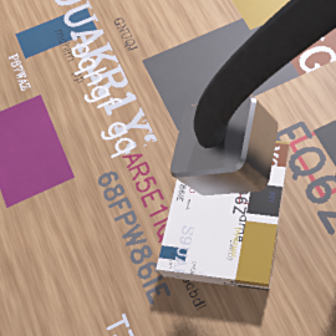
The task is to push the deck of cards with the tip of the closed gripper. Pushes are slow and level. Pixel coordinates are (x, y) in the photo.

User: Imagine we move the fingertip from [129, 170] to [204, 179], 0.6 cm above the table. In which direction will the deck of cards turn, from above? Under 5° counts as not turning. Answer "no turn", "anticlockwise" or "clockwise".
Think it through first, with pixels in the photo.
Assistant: In the photo, it goes mostly right.
The center of mass is at [227, 208].
The push's line passes above the center of mass.
Pushing right, above the center of mass, turns it clockwise.
Answer: clockwise
